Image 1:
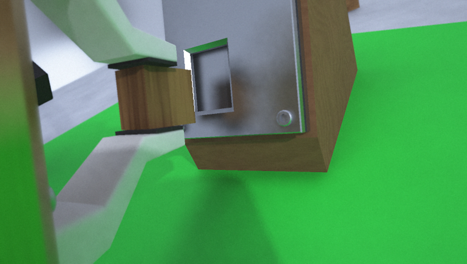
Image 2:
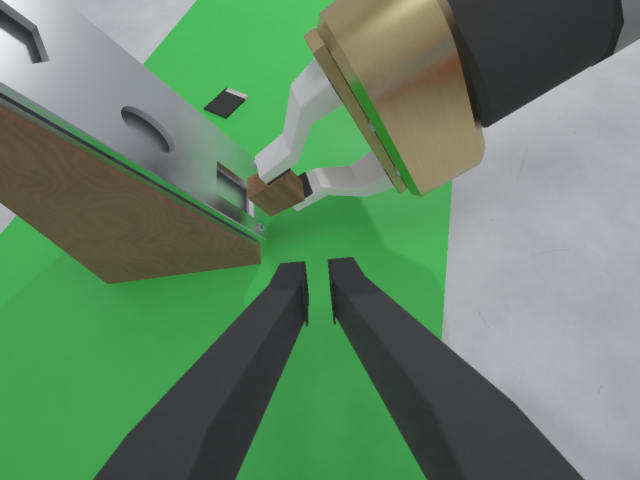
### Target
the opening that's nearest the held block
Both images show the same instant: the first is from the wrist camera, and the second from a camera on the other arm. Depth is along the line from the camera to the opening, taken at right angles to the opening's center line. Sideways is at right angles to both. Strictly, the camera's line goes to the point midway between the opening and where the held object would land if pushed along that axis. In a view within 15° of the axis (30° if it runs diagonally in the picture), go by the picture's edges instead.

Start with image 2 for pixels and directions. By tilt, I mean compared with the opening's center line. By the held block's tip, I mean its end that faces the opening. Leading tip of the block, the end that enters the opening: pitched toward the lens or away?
Toward the lens
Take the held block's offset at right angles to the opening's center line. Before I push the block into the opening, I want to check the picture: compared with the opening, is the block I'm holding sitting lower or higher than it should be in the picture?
lower
